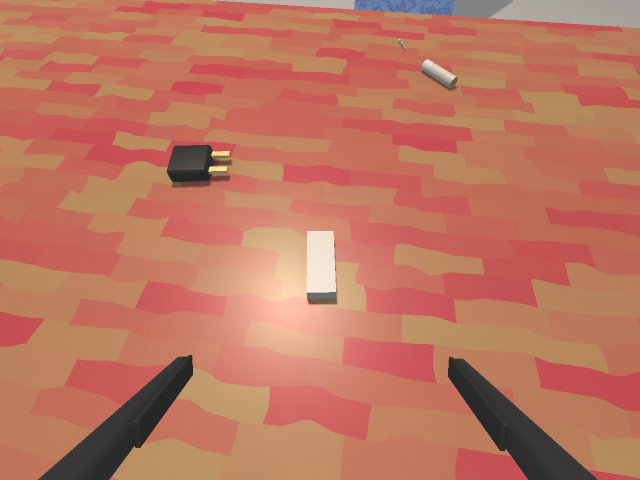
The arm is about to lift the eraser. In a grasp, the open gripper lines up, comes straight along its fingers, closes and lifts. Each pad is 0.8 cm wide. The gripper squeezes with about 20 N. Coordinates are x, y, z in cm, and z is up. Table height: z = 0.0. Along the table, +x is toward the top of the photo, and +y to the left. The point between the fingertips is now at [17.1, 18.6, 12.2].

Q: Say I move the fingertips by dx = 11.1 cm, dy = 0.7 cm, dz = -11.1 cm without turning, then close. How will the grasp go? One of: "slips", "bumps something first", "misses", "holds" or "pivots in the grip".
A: holds

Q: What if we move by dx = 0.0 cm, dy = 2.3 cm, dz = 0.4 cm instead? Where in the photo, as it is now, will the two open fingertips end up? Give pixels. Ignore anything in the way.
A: [127, 363] and [390, 365]

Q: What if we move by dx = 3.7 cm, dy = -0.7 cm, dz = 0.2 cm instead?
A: [225, 274] and [448, 275]

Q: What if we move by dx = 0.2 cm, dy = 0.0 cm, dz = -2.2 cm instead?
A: [210, 370] and [430, 372]
